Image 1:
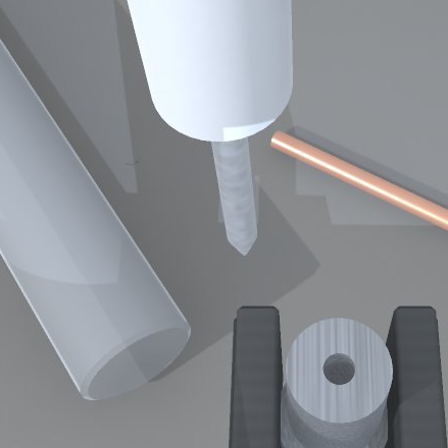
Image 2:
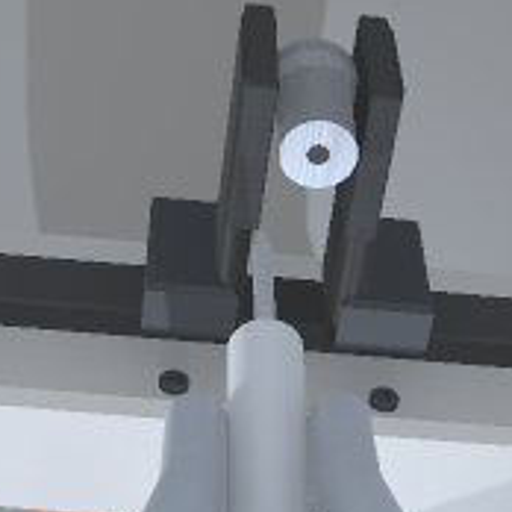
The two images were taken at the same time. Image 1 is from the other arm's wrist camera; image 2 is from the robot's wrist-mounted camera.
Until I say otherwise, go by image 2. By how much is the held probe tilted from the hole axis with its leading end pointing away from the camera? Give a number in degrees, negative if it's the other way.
+1
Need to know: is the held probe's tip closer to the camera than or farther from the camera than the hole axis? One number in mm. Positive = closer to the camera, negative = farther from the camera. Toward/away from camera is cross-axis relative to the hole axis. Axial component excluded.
+3.9
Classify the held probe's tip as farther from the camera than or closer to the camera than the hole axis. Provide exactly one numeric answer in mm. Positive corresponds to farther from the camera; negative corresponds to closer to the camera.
-3.9
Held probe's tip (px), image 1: [244, 253]
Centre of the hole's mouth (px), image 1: [339, 368]
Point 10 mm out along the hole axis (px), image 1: [342, 337]
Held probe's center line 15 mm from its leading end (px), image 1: [232, 162]
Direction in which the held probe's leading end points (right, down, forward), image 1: [0.00, 0.52, 0.85]
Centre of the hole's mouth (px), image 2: [318, 154]
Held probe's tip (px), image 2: [262, 232]
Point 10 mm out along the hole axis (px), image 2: [321, 193]
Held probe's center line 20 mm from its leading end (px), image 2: [264, 325]
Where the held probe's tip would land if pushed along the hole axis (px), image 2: [259, 134]
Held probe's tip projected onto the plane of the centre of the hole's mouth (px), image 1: [257, 346]
